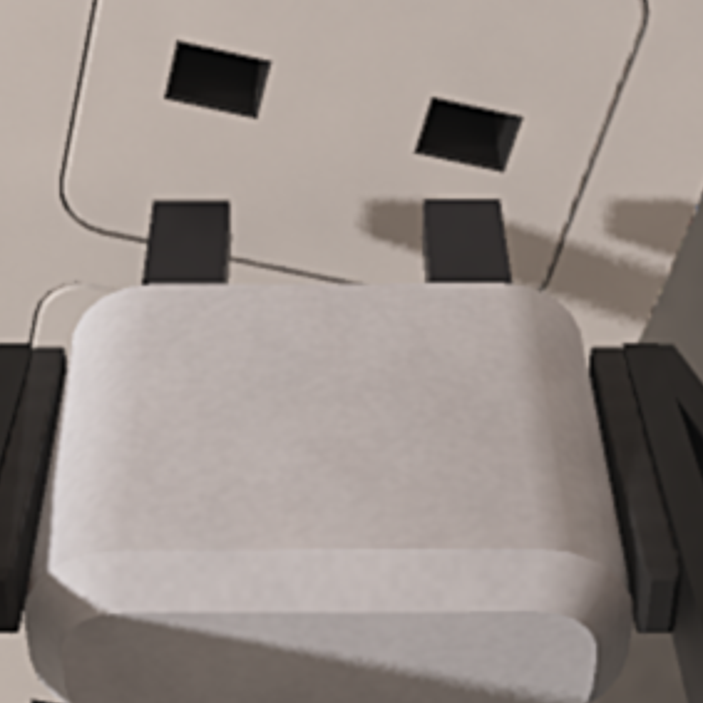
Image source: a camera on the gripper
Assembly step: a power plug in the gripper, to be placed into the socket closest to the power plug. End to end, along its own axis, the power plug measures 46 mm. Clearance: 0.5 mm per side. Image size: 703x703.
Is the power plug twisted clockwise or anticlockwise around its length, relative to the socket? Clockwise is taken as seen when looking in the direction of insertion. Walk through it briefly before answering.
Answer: Across its leading end, its midline runs from [154, 216] to [498, 215]
Matched to the socket, that would run from [157, 182] to [491, 247]
So it's rolled about 14° anticlockwise
So: Anticlockwise
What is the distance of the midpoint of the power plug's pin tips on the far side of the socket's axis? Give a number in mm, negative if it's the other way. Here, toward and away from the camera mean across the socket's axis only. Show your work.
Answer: Leading end at [326, 215], socket at [344, 107]
Gap along the axis ≈ 8.9 mm
Pushed straight in, it lands at [328, 158]
Its miss has a component of 51.3 px further from the camera
Scale that way ≈ 10.01 px/mm
Offset = 51.3 / 10.01 = 5.1 mm
So: 5.1
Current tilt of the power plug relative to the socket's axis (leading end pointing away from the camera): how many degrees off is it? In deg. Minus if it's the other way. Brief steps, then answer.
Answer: Leading end at [326, 215]
30 mm back along its center line: [327, 477]
If it were straight, that would be at [319, 460]
The difference has a component of 17.0 px further from the camera
At about 11.13 px/mm, that's 17.0 / 11.13 = 1.5 mm
Its rear end leans asin(1.5 / 30) = 3° that way, so its leading end points nearer to the camera
So: -3
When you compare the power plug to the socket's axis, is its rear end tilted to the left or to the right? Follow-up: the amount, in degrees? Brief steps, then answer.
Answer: Leading end at [326, 215]
30 mm back along its center line: [327, 477]
If it were straight, that would be at [319, 460]
The difference has a component of 9.0 px to the right
At about 14.74 px/mm, that's 9.0 / 14.74 = 0.6 mm
Its rear end leans asin(0.6 / 30) = 1° that way, so its leading end points to the left
So: 1° right
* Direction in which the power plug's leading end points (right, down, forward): [0.00, -0.58, 0.81]
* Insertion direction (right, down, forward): [0.02, -0.54, 0.84]
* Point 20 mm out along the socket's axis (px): [341, 240]
